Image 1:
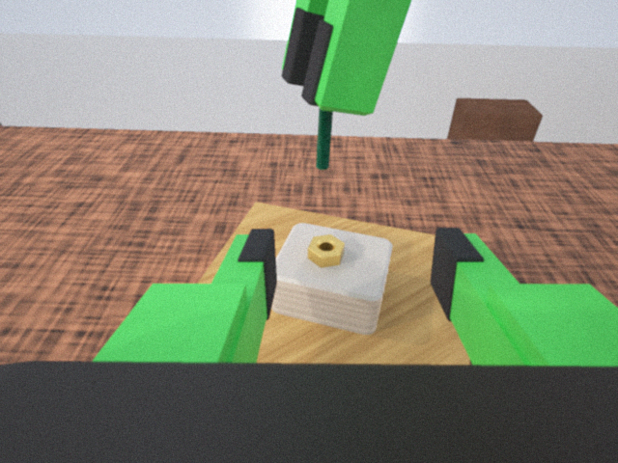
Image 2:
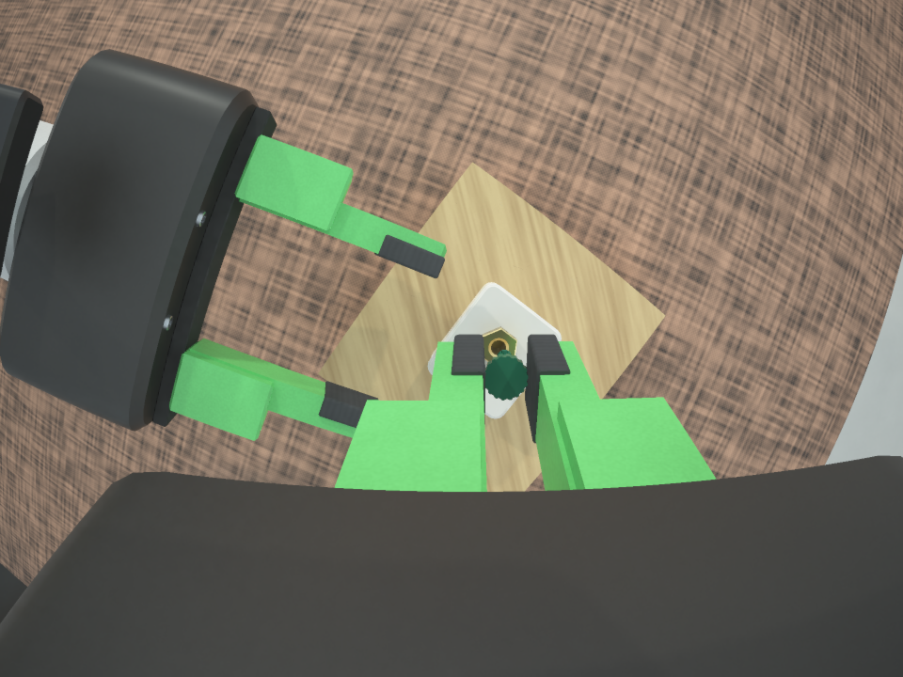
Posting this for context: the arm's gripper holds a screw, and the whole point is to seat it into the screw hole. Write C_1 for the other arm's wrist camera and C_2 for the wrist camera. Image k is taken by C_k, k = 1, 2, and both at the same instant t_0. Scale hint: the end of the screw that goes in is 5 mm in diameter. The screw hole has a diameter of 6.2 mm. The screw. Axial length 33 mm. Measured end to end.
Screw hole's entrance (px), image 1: (326, 244)
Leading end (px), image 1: (322, 166)
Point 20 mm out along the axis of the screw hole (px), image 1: (328, 206)
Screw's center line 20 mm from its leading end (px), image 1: (325, 115)
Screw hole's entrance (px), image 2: (498, 348)
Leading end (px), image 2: (504, 356)
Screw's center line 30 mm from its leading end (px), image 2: (505, 376)
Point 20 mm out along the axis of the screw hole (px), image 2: (501, 356)
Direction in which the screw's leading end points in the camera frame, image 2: [0.10, -0.14, 0.99]
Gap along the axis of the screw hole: 38.5 mm
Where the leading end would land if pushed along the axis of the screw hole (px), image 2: (498, 340)
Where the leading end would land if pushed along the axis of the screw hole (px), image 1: (319, 246)

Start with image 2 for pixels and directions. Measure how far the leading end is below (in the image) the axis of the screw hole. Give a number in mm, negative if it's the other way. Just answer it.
-3.3

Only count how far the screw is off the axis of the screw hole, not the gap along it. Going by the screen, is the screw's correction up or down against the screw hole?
The correction is down on the screen.

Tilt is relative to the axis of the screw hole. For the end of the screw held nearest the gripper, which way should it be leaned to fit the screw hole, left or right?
right

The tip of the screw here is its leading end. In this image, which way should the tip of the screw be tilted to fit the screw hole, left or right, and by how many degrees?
Left, 3 degrees

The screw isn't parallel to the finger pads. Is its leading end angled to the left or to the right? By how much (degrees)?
Right, 3°

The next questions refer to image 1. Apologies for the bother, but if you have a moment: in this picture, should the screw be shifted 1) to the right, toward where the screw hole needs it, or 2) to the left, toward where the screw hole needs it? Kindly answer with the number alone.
1

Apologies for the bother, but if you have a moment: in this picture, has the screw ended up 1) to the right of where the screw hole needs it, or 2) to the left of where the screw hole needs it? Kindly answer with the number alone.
2
